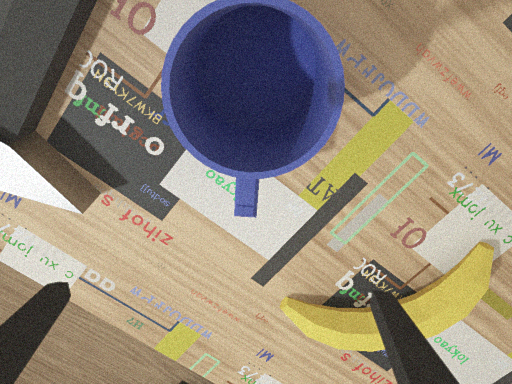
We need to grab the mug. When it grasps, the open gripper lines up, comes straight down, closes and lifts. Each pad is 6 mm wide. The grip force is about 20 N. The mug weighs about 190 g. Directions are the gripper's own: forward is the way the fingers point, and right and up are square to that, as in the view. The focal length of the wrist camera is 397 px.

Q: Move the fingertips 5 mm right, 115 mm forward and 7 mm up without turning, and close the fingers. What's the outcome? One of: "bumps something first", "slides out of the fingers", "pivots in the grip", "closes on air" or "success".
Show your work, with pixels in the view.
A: Open fingertips: (173, 141) and (329, 145)
Their height above the table: 48 mm
Way in: clear.
The fingers overlap it by 30 mm from their tips.
Width at the pads: 53 mm
Once gripped, the pads press on it head-on.
Weight: about 190 g
Center of mass: (254, 89), 25 mm horizontally from the middle of where it's gripped
The pads can hold that.
Answer: success

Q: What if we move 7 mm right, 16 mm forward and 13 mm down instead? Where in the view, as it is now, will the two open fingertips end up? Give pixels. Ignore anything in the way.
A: (121, 290) and (376, 297)

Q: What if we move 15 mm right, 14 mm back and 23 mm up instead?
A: (90, 245) and (471, 256)

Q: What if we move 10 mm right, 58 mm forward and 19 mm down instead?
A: (162, 239) and (355, 245)

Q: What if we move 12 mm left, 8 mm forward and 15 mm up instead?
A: (31, 226) and (328, 234)

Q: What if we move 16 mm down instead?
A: (79, 334) and (363, 342)
